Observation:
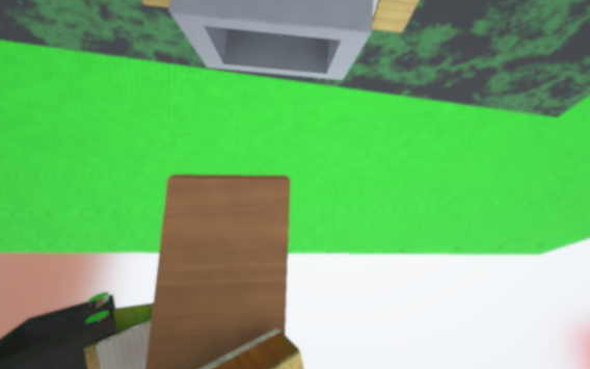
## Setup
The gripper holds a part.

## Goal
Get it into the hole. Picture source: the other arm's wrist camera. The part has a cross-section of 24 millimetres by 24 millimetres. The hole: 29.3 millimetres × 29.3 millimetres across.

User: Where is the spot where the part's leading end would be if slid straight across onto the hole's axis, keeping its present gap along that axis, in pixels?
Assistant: (262, 179)
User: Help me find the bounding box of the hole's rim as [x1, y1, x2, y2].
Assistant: [203, 25, 341, 73]
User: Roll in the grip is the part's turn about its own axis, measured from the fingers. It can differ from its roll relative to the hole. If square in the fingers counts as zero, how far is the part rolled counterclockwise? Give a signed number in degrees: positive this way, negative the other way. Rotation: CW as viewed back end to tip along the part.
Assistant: 19
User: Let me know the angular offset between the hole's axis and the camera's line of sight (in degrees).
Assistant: 73
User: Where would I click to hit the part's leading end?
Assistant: (234, 177)
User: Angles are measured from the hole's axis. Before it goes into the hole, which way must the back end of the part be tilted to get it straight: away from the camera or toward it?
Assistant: The back end must be tilted 3° away from the camera.
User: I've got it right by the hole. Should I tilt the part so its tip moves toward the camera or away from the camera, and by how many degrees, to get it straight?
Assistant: Tip toward the camera, 3°
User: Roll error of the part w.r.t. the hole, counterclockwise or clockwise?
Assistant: clockwise
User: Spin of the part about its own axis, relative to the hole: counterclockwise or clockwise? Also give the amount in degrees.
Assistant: 3° clockwise
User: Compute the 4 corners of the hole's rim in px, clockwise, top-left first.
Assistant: (203, 25), (341, 40), (326, 73), (223, 64)
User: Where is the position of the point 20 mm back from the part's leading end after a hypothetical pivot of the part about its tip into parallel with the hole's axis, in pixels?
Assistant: (223, 271)
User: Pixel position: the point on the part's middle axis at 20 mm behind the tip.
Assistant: (227, 272)
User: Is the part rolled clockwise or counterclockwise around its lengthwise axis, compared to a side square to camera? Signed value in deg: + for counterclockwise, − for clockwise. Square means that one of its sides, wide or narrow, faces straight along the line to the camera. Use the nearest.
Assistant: 3
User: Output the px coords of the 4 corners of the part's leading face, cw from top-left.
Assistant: (173, 174), (286, 175), (280, 180), (190, 180)
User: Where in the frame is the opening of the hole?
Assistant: (275, 53)
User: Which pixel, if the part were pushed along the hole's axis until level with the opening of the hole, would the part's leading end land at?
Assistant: (249, 51)
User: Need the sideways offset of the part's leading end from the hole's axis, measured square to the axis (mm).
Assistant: 6.3
